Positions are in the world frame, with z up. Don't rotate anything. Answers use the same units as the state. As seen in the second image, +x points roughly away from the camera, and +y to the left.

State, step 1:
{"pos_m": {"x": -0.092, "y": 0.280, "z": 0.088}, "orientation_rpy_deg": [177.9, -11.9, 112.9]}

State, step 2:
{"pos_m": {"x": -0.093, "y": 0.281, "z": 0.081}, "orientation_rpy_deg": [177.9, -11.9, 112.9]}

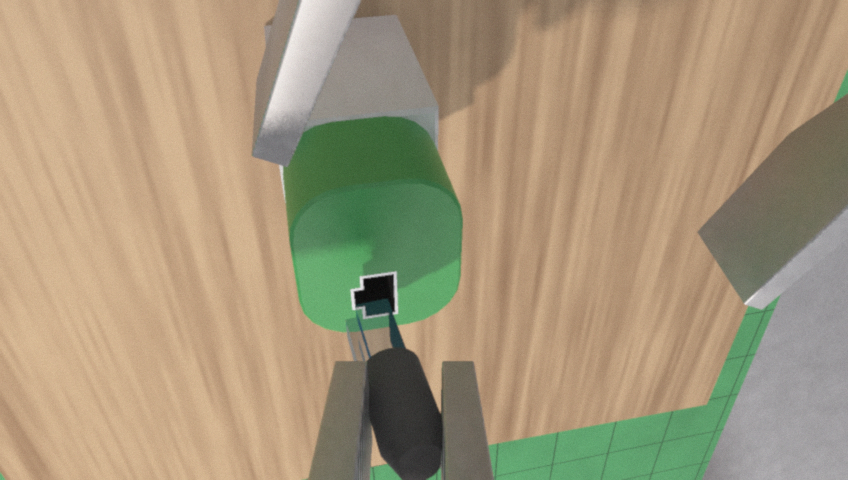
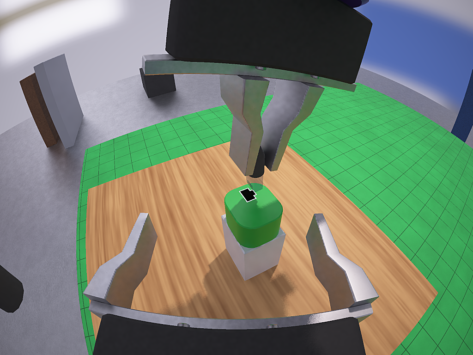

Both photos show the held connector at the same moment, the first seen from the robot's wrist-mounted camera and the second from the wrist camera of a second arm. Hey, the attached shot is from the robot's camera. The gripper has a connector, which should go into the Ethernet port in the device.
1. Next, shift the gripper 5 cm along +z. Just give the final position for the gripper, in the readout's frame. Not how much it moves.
{"x": -0.093, "y": 0.281, "z": 0.131}
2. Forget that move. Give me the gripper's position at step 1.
{"x": -0.092, "y": 0.280, "z": 0.088}
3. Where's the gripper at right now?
{"x": -0.093, "y": 0.281, "z": 0.081}
